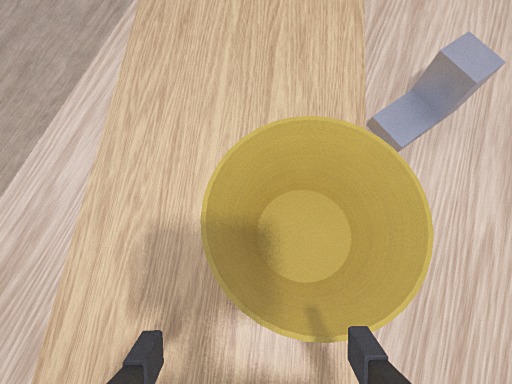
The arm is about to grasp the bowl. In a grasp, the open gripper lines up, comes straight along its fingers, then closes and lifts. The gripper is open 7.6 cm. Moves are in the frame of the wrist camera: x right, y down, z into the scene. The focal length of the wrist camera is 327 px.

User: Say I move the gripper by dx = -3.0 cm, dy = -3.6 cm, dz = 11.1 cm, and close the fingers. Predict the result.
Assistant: It swings in the fingers, since they grip too far from its center of mass.

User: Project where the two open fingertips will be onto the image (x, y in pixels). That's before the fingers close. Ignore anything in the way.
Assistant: (165, 229) and (266, 227)
